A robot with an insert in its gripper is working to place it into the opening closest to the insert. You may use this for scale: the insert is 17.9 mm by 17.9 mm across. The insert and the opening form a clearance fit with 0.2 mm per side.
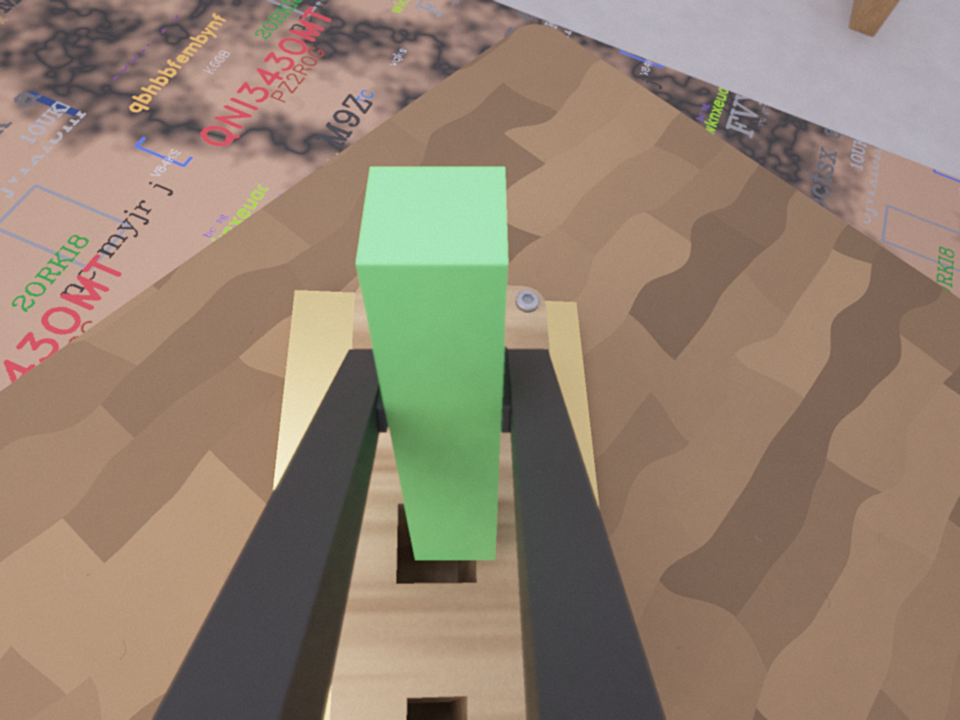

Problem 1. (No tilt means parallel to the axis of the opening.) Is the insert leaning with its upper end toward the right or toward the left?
Its upper end is leaning toward the left.

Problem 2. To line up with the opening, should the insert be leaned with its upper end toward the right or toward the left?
Its upper end should be leaned toward the right.
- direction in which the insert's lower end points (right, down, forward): [0.00, 0.60, 0.80]
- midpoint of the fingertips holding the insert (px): (449, 358)
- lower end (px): (456, 522)
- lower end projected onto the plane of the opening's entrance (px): (454, 526)
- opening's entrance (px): (436, 542)

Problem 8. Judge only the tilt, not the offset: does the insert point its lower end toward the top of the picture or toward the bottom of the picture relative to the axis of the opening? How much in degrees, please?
down, 9.1 degrees

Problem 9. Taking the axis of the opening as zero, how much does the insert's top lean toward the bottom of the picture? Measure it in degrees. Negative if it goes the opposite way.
-9.1

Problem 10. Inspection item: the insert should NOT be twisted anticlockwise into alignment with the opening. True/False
False

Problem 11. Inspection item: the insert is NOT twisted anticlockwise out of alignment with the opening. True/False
True
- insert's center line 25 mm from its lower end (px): (452, 471)

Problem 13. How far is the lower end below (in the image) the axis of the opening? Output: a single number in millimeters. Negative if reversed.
-4

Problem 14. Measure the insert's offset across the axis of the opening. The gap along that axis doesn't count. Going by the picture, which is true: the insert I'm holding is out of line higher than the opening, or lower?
higher
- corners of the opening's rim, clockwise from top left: (397, 503), (474, 503), (476, 583), (395, 583)
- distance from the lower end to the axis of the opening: 6 mm
